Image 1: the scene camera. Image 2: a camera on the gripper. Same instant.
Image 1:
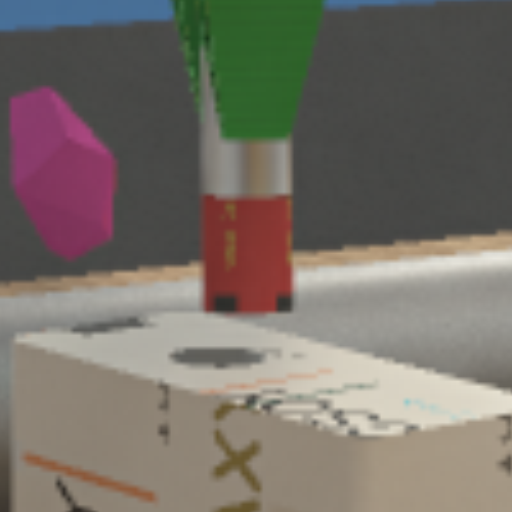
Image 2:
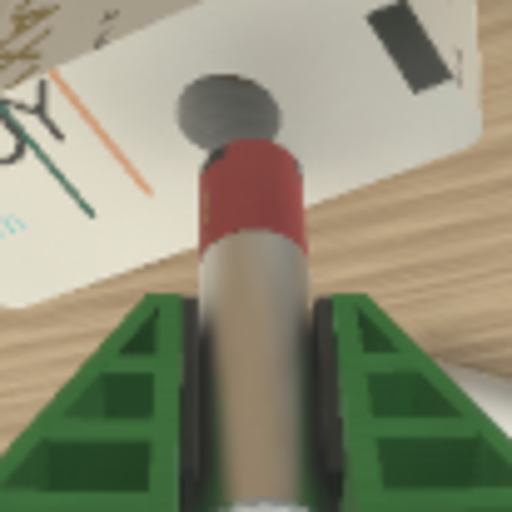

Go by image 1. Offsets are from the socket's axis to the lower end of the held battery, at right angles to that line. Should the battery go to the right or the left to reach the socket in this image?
The left
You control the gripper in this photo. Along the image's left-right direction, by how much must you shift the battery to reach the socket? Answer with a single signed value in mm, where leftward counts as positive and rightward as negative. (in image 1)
+3.4 mm
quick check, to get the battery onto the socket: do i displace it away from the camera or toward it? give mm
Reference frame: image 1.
toward the camera, 3.4 mm
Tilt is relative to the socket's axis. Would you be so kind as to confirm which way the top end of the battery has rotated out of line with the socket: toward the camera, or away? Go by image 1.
Away
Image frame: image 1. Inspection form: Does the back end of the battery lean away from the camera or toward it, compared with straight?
The back end leans 7° away from the camera.
